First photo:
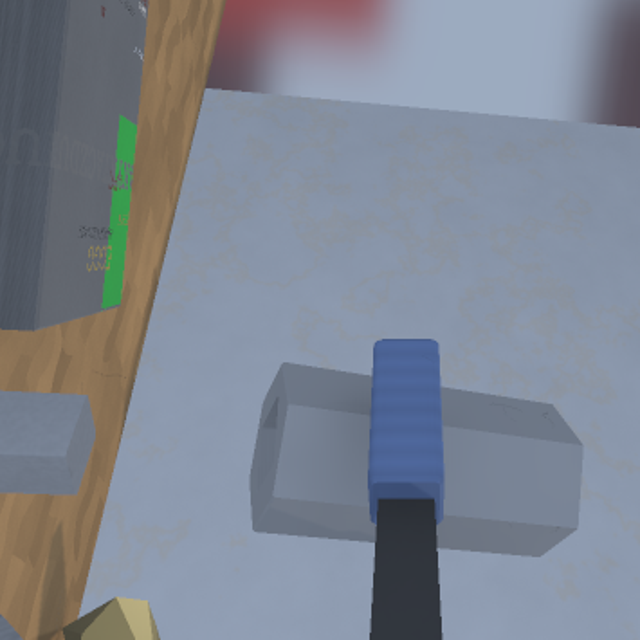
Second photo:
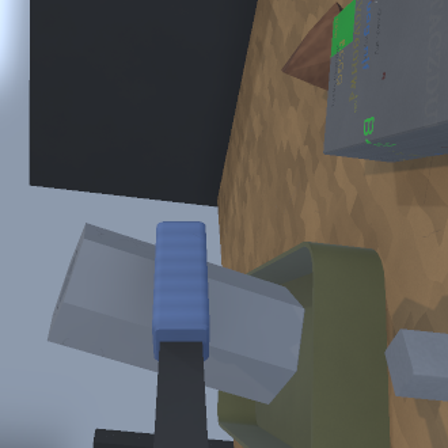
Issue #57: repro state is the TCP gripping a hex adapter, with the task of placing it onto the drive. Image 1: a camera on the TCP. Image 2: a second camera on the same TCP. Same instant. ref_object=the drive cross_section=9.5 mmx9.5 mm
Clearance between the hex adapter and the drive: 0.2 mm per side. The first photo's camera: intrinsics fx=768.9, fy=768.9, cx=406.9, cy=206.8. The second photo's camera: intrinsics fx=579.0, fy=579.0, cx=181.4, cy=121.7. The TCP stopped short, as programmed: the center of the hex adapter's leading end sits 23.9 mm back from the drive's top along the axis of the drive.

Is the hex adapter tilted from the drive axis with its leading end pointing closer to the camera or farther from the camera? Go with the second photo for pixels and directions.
farther
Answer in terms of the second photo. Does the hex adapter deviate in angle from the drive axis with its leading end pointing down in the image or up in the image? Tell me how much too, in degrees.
down, 10°
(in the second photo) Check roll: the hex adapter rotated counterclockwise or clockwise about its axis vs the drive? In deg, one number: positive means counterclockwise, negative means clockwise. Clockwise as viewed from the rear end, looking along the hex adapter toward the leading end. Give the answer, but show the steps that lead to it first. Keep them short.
Across its leading end, its midline runs from (274, 304) to (283, 388)
Matched to the drive, that would run from (277, 301) to (280, 391)
So it's rolled about 6° counterclockwise
Answer: +6
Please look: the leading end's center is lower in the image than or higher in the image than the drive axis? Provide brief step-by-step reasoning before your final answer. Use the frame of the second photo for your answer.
Leading end at (278, 343), drive at (398, 362)
Gap along the axis ≈ 23.9 mm
Pushed straight on, it lands at (397, 355)
Its miss has a component of 6.6 px up in the image
Scale that way ≈ 5.43 px/mm
Offset = 6.6 / 5.43 = 1.2 mm
Answer: higher
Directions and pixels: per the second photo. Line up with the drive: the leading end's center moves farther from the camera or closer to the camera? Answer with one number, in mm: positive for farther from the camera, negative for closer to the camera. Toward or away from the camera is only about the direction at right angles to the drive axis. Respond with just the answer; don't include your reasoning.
-0.6
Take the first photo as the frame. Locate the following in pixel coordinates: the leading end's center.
(267, 444)
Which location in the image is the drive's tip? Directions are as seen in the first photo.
(81, 444)
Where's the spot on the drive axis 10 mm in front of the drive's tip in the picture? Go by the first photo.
(160, 447)
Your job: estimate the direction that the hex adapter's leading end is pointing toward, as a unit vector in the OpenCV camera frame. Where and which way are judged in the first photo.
[-0.93, -0.21, -0.30]
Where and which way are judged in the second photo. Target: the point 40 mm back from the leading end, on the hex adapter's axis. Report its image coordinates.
(84, 284)
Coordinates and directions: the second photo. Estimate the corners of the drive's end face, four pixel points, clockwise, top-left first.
(401, 327), (414, 373), (395, 397), (384, 352)
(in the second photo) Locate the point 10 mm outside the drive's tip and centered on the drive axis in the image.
(349, 357)
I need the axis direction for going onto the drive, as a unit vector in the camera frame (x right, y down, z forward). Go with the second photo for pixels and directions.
[0.99, 0.12, 0.05]
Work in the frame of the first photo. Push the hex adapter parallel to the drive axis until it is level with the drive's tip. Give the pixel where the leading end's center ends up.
(84, 436)
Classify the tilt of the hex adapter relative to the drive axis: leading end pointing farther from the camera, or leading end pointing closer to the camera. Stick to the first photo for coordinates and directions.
closer
